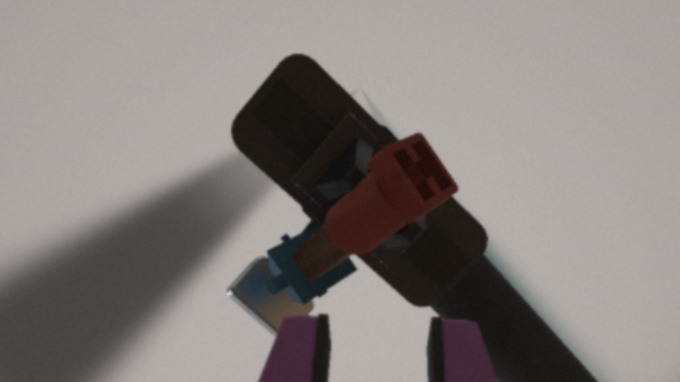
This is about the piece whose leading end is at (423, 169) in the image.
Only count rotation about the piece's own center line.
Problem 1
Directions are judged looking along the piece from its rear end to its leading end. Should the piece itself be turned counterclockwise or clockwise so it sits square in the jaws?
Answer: Clockwise
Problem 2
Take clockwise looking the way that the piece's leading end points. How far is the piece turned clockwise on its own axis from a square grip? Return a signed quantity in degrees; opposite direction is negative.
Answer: -19
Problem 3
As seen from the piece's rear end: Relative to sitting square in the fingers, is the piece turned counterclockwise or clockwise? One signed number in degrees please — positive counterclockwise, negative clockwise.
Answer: +19
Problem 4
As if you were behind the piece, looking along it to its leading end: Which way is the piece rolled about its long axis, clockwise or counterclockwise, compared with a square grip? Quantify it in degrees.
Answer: Counterclockwise, 19 deg
